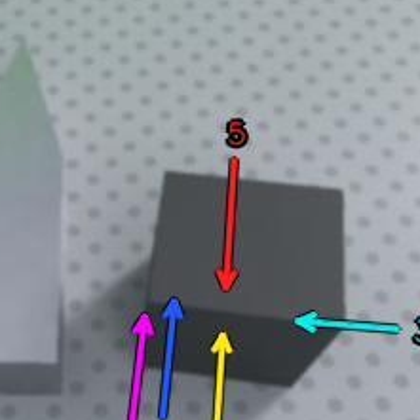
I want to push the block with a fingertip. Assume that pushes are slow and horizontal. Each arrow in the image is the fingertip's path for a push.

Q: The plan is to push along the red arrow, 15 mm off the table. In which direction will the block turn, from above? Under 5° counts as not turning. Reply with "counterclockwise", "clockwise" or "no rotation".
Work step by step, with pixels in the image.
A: The push goes from [234, 160] to [225, 287].
In the image, it goes mostly down.
The center of mass is at [231, 285]. Projected to the push's height, it's at [226, 299].
The push's line passes through the center of mass.
Pushing down, through the center of mass, slides it with almost no turn.
Answer: no rotation
